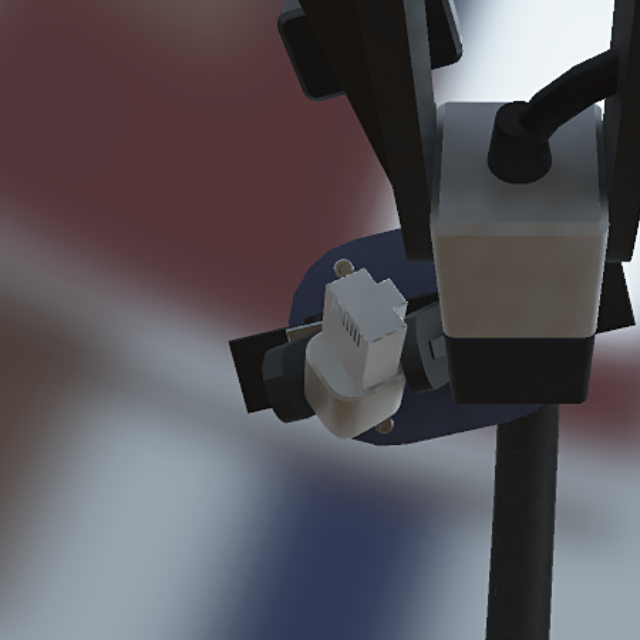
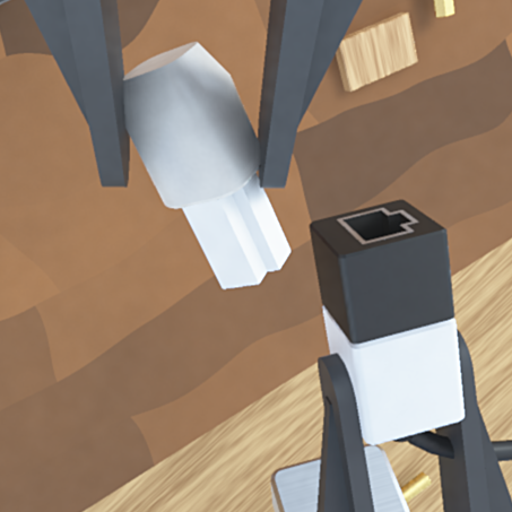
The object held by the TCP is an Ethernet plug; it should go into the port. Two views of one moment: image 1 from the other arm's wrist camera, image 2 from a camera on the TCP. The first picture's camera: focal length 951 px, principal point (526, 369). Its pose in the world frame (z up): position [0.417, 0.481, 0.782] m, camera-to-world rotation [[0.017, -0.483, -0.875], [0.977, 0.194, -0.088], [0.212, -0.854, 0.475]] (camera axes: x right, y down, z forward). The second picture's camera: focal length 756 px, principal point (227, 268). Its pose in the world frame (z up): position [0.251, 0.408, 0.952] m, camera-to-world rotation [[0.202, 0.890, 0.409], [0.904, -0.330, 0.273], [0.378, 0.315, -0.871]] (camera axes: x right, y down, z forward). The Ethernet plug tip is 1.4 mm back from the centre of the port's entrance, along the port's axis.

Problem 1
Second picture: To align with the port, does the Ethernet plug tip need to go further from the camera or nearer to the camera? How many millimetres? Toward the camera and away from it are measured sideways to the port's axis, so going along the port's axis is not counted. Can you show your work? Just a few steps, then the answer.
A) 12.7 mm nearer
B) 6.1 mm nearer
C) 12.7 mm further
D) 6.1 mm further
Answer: The second picture: tip at (255, 265), port at (373, 225)
The first picture: tip at (366, 304), port at (519, 345)
Let g be the gap along the axis, d the offset away from the second picture's camera, and s the offset to the right in the second picture
s ≈ -19.9 mm
In the second picture it looks -3.7 mm out along the axis: 0.93 g + 0.36 d + 0.03 s = -3.7
In the first picture it looks -5.9 mm out along the axis: 0.53 g + 0.83 d - 0.19 s = -5.9
Solving: g = 1.6 mm, d = -12.7 mm
Final answer: C

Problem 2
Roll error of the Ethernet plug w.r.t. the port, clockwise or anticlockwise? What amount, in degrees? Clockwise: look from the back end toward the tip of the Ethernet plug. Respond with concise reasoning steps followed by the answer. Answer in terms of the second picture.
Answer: Across its tip, its midline runs from (232, 269) to (279, 262)
Matched to the port, that would run from (230, 278) to (280, 253)
So it's rolled about 37° clockwise
Final answer: 37 degrees clockwise

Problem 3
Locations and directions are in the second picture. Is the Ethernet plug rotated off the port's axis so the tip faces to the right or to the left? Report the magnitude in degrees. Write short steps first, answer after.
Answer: Tip at (255, 265)
30 mm back along its center line: (172, 90)
If it were straight, that would be at (216, 73)
The difference has a component of 44.6 px to the left
At about 7.05 px/mm, that's 44.6 / 7.05 = 6.3 mm
Its back end leans asin(6.3 / 30) = 12° that way, so its tip points to the right
Final answer: 12 degrees right

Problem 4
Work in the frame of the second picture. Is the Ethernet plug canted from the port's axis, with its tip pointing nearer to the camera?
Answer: no
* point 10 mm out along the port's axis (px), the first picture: (519, 381)
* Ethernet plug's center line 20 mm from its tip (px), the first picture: (356, 370)
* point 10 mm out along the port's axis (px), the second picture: (366, 168)
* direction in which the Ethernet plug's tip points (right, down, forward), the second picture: [0.40, 0.82, 0.41]
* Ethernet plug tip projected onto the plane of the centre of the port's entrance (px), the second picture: (257, 274)
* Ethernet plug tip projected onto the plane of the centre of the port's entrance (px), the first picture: (365, 299)

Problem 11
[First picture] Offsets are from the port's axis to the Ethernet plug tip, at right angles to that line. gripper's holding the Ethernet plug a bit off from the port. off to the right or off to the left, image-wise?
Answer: to the left

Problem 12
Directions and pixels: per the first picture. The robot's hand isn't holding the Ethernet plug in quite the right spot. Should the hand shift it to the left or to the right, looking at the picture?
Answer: It should shift it to the right.
